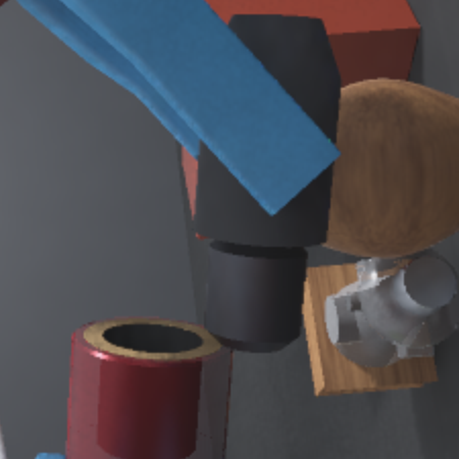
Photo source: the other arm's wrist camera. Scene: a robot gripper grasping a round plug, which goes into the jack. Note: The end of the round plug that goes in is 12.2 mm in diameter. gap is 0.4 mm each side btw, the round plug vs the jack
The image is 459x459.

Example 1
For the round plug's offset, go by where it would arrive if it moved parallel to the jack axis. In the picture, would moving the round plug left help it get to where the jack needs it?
Yes
